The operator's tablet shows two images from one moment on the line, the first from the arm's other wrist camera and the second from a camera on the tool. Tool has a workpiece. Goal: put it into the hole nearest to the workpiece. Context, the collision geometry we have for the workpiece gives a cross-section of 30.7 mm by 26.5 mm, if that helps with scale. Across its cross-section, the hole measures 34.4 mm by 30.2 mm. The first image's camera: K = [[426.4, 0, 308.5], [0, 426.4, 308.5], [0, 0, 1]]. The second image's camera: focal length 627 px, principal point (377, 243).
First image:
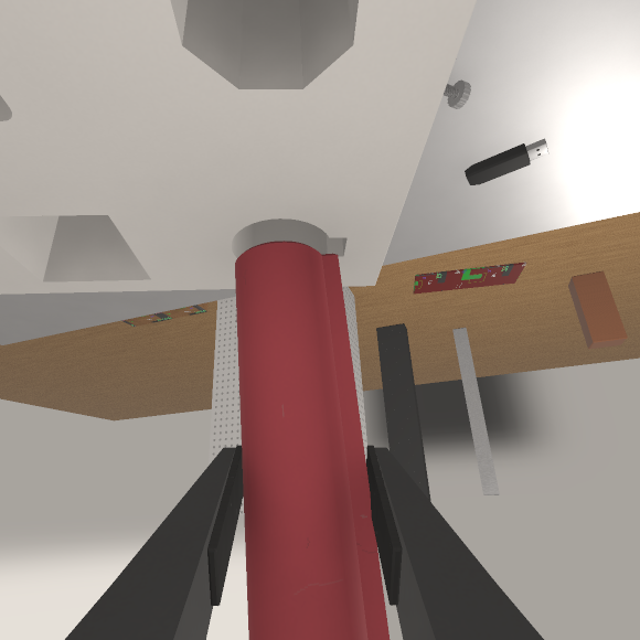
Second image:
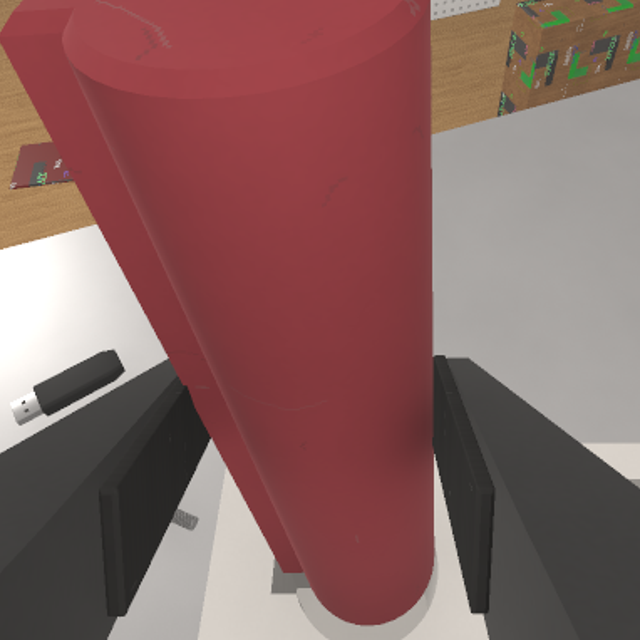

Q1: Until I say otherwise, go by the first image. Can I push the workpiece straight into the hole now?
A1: Not yet. Tilt the workpiece's rear end 4° left and 3° to the near side, pivoting on its tip. Then push it straight in.
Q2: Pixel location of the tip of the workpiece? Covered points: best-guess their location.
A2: (279, 261)
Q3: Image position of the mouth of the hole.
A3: (281, 248)
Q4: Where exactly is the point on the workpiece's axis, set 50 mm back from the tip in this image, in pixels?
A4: (292, 432)
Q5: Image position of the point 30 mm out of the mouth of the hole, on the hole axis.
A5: (283, 342)
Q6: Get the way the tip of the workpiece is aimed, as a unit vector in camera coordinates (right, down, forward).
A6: [-0.10, -0.93, 0.35]
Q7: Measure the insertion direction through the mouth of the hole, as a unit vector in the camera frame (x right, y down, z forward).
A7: [-0.04, -0.91, 0.41]
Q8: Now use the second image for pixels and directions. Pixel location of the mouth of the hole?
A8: (366, 565)
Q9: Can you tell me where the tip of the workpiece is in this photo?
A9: (370, 554)
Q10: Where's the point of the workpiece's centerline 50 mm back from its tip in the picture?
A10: (344, 438)
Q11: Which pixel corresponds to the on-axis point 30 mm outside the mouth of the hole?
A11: (362, 517)
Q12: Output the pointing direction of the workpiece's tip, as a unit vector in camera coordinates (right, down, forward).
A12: [0.07, 0.70, 0.71]
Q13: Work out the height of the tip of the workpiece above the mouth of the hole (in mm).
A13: 3.7 mm
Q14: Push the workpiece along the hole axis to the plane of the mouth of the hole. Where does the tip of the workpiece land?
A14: (370, 559)
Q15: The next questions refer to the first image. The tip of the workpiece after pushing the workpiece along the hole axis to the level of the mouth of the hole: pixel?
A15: (279, 250)
